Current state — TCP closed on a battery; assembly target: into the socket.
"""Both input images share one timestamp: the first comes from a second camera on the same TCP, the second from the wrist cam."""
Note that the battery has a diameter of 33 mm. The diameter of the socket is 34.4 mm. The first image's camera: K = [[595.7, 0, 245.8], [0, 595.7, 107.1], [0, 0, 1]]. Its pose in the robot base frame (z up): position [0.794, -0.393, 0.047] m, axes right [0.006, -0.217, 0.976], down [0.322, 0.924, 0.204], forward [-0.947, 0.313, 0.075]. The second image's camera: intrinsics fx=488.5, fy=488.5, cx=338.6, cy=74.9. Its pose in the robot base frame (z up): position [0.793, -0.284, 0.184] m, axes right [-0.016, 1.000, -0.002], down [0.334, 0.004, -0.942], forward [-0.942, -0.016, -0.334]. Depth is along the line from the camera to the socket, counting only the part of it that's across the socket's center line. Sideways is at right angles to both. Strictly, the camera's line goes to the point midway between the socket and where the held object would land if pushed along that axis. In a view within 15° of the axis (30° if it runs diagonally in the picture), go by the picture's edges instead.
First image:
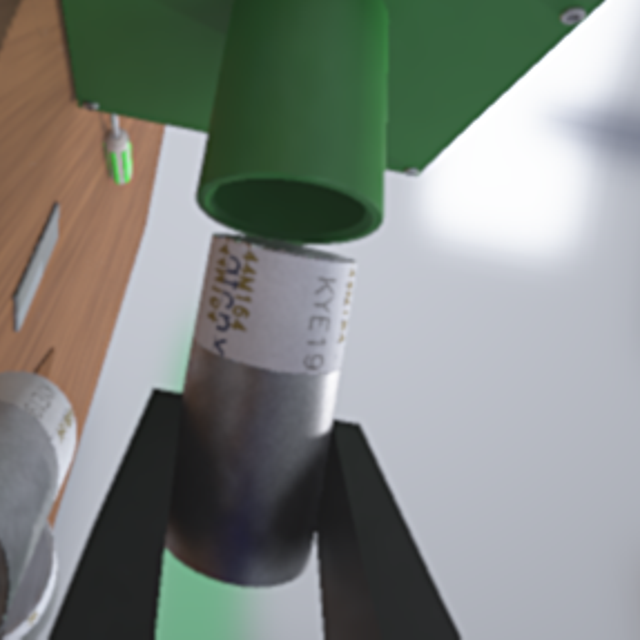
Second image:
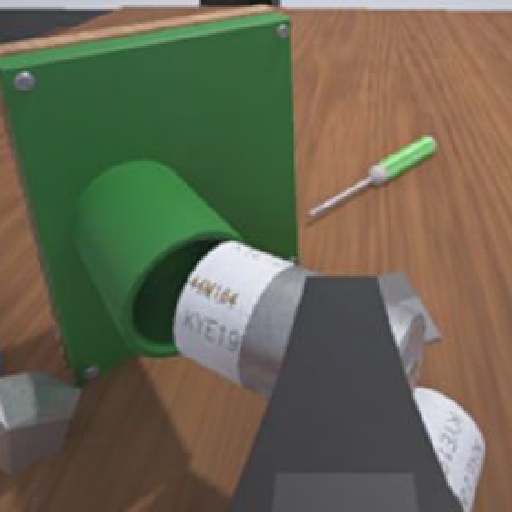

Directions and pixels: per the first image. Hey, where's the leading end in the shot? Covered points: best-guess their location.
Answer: (283, 245)

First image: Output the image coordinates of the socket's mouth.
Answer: (287, 213)

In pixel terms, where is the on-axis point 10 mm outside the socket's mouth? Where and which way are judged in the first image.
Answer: (282, 257)

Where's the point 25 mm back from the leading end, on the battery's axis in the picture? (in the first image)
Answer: (264, 360)

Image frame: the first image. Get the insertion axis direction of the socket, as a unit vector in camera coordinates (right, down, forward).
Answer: [0.14, -0.85, 0.51]

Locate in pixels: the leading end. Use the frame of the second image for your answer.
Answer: (214, 297)

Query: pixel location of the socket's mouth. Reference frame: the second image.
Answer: (192, 294)

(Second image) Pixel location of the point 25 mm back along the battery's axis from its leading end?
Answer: (283, 328)

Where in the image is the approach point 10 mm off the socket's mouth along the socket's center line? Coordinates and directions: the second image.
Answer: (207, 314)

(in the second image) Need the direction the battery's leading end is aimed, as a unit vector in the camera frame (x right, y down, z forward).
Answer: [-0.89, -0.15, 0.44]

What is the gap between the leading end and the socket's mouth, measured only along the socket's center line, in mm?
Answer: 6.1

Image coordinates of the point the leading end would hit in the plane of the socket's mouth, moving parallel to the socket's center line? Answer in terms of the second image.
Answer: (205, 285)

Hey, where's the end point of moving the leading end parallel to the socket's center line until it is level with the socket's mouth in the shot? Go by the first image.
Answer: (286, 220)

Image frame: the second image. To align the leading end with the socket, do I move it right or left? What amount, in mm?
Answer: 4.1 mm left

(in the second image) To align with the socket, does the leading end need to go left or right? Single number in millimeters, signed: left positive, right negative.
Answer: 4.1

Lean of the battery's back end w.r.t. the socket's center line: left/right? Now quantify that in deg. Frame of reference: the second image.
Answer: 21° right

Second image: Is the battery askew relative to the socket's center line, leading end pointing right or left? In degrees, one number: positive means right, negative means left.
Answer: -21
